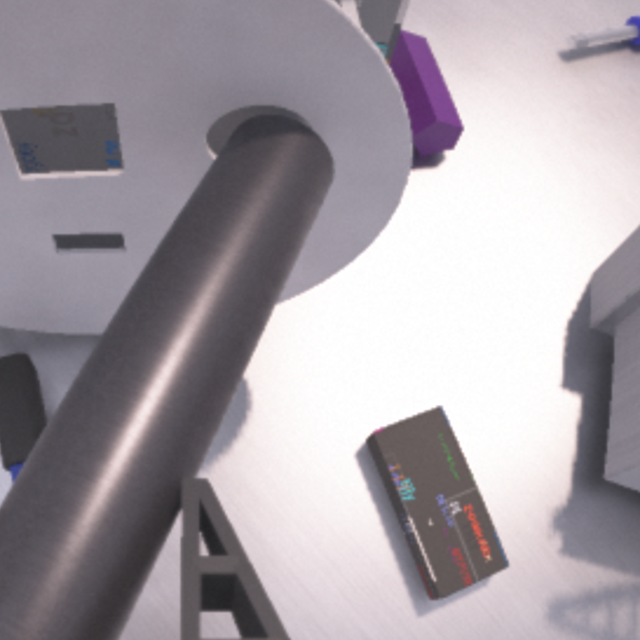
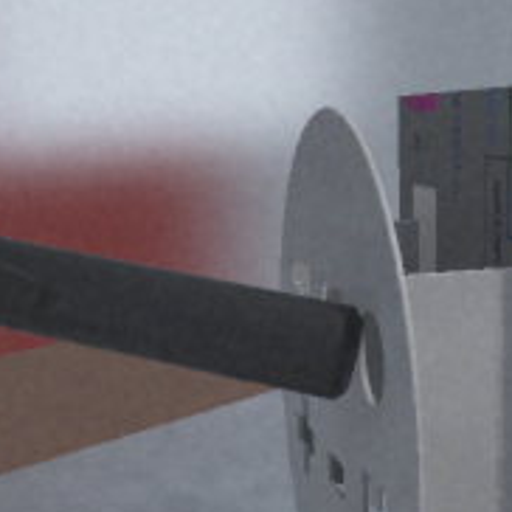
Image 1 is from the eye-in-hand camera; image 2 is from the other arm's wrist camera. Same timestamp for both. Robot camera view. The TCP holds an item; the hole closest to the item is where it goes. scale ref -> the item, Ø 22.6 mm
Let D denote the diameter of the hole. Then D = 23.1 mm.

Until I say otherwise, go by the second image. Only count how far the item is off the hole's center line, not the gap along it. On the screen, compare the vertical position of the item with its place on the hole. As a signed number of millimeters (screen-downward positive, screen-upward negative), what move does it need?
+1 mm
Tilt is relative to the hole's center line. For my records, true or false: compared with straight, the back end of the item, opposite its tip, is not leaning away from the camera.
False
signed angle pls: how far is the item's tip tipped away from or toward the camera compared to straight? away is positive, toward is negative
-21°
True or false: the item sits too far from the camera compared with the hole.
False
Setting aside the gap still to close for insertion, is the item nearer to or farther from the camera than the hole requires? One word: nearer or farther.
nearer
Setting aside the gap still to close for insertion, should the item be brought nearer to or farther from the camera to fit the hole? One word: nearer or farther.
farther
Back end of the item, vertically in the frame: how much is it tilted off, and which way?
16°, up
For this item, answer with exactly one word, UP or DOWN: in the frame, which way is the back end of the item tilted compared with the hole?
UP
